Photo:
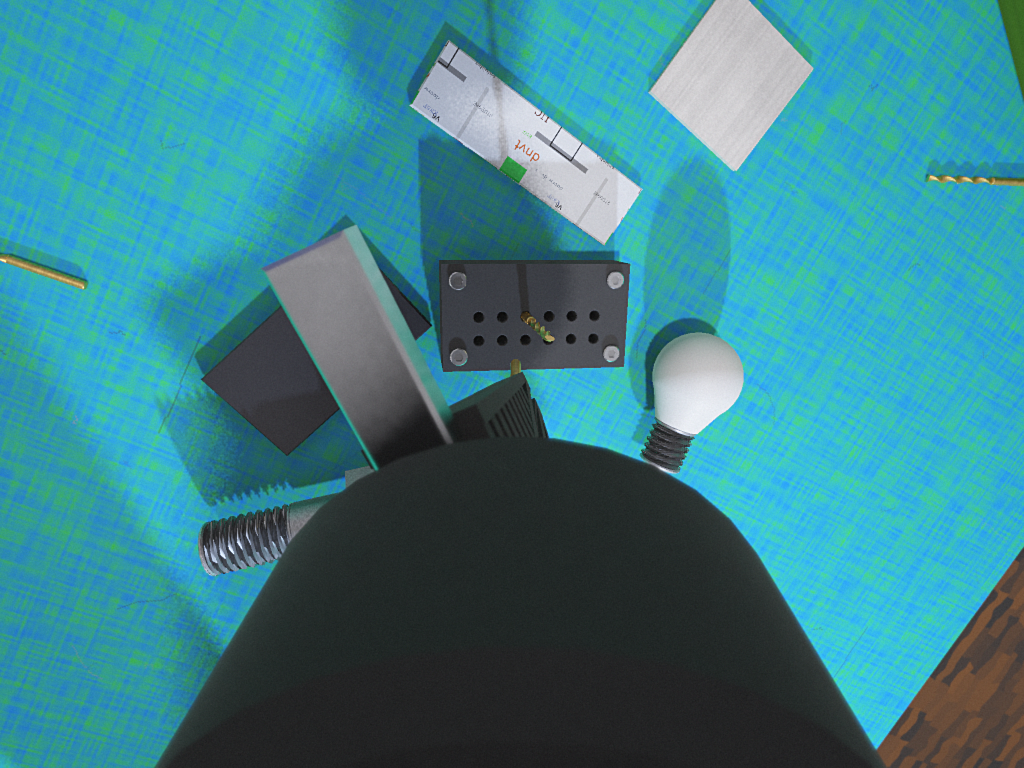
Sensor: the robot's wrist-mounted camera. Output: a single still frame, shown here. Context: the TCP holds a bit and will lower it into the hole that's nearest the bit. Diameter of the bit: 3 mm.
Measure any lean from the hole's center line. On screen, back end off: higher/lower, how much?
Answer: Lower, 4.6°
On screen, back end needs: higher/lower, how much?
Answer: Higher, 4.6°
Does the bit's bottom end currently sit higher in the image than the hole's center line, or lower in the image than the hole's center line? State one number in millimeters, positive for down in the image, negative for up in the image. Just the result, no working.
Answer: +1
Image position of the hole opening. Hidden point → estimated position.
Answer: (502,340)
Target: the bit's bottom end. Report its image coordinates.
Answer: (515,363)
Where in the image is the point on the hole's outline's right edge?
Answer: (507,340)
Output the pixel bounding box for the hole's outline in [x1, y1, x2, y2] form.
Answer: [497, 335, 507, 345]
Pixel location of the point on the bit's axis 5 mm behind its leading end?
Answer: (515,368)
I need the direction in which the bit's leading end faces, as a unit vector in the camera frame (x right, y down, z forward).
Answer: [0.01, -0.34, 0.94]
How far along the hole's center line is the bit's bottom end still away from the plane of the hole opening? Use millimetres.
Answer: Can't tell exactly when looking along the axis: probably 13 to 36 mm. A look from the side would settle it.
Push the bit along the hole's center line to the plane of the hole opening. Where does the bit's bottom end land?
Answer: (500,341)
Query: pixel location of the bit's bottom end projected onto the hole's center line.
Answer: (517,361)
